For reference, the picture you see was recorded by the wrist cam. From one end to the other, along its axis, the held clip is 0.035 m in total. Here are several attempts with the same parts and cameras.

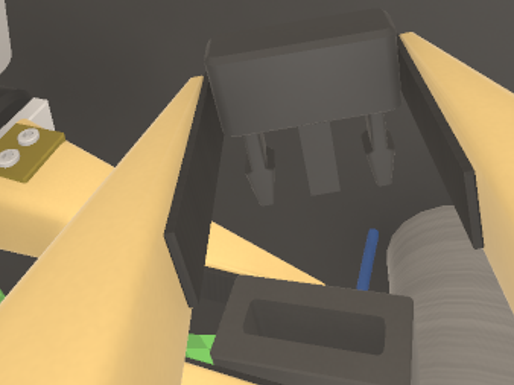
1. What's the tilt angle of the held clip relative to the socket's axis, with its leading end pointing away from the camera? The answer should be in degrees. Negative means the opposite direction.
0

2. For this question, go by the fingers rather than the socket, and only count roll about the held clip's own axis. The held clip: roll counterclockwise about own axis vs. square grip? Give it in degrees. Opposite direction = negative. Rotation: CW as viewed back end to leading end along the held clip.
0

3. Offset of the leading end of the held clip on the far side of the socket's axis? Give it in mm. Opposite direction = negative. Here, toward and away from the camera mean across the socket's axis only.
7.9
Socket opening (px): [313, 325]
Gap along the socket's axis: 29.4 mm

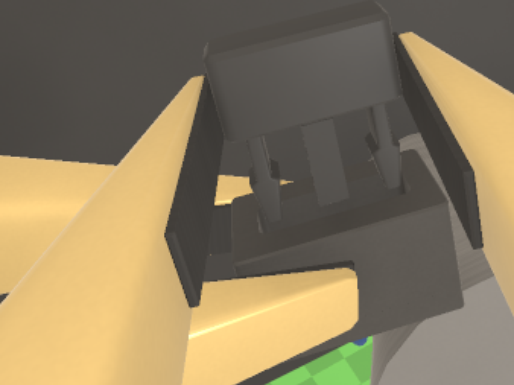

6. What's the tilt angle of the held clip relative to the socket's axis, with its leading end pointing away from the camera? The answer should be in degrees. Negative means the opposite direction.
0

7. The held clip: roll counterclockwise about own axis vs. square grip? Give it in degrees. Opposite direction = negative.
6

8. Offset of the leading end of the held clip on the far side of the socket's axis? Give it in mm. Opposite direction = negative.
0.0
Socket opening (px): [332, 200]
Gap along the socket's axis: 1.6 mm

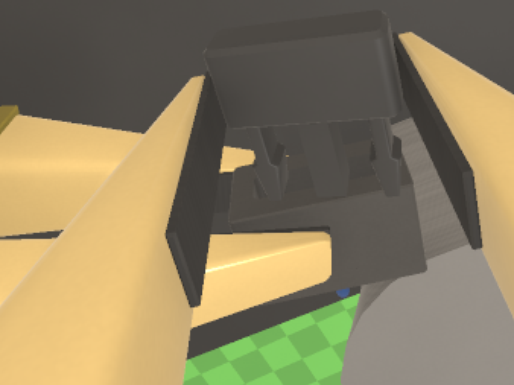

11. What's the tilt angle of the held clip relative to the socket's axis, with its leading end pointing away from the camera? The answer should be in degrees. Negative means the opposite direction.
2

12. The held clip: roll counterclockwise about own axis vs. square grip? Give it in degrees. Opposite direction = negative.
-14

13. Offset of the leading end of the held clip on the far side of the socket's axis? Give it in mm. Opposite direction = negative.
-14.0
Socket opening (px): [317, 175]
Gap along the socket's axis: 8.0 mm

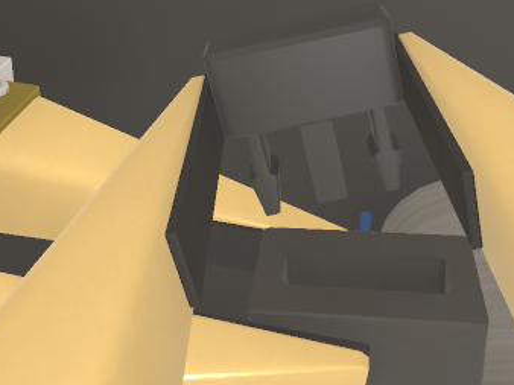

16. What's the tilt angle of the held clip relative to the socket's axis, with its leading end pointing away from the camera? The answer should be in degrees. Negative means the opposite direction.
-2

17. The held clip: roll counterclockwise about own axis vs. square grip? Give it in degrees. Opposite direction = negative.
0

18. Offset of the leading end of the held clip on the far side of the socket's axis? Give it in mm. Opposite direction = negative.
9.8
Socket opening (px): [364, 270]
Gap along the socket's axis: 8.9 mm

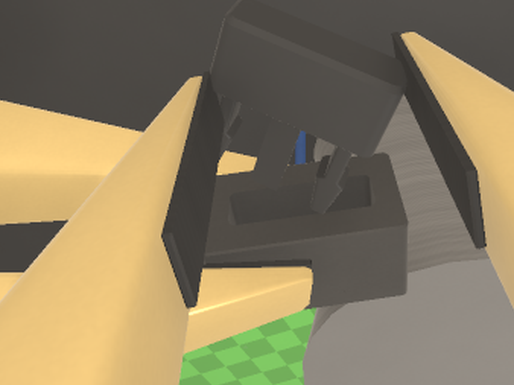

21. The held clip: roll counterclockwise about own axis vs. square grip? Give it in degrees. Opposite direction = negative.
-23

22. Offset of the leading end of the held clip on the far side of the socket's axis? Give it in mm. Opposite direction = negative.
2.9
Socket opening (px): [300, 199]
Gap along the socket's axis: 5.8 mm

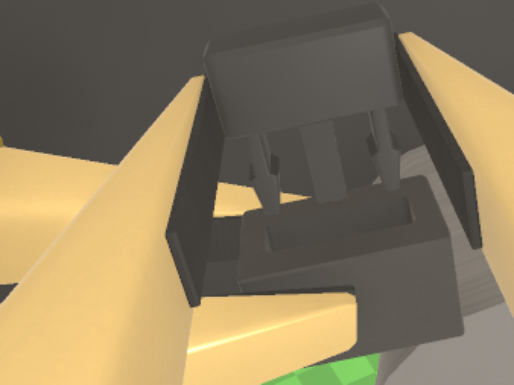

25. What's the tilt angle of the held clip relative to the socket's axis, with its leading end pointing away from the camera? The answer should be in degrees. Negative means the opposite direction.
0

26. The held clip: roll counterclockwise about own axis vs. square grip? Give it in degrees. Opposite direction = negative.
0

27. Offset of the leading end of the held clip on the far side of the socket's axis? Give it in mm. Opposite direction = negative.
0.0
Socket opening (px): [338, 223]
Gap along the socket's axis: 7.9 mm
